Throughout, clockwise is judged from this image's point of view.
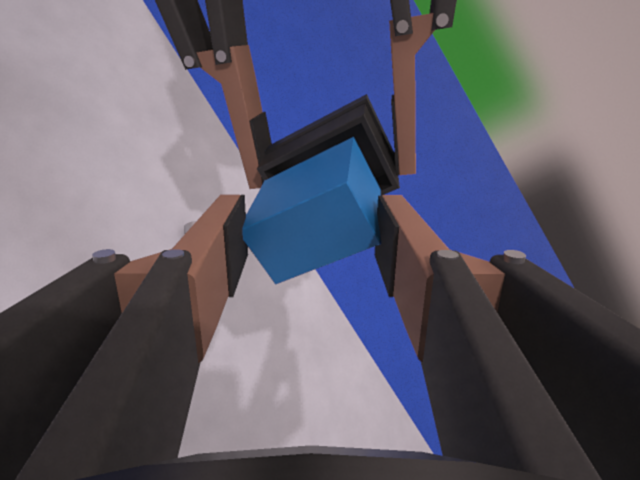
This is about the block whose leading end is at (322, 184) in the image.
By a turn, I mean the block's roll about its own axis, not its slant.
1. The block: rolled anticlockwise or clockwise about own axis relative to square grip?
Anticlockwise

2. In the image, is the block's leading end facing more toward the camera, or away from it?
Away
